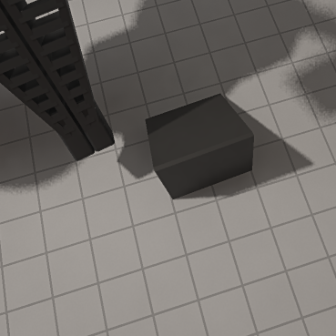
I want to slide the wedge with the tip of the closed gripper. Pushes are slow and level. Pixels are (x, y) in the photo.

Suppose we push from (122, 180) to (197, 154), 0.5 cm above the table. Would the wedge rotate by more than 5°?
No.

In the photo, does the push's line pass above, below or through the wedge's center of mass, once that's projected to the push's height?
Through it

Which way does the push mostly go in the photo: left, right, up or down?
right
